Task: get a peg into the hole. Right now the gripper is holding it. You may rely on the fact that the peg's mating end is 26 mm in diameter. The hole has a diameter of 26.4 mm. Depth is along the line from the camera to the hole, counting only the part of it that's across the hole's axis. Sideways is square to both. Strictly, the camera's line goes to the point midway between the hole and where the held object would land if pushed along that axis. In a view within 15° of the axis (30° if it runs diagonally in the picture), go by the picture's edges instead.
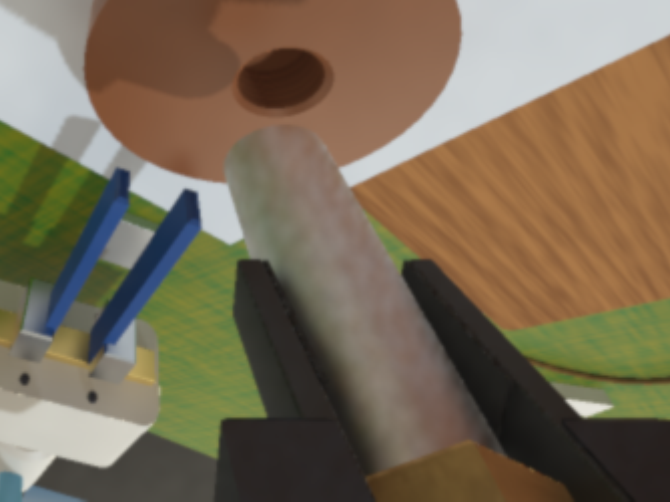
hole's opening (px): [282, 84]
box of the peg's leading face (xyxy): [223, 124, 326, 197]
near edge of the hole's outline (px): [273, 54]
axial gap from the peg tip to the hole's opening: 32.3 mm
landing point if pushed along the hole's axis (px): [251, 76]
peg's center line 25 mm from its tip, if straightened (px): [300, 260]
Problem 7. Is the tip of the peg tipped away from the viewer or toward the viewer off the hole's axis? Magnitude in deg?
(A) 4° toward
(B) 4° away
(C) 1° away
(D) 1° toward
B
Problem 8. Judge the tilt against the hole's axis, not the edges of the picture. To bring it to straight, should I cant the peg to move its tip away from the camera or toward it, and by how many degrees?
Tip toward the camera, 4°
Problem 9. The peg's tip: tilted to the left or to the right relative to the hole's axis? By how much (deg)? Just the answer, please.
left, 7°
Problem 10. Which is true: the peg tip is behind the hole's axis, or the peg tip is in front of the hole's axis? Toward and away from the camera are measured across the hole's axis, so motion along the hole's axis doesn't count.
in front
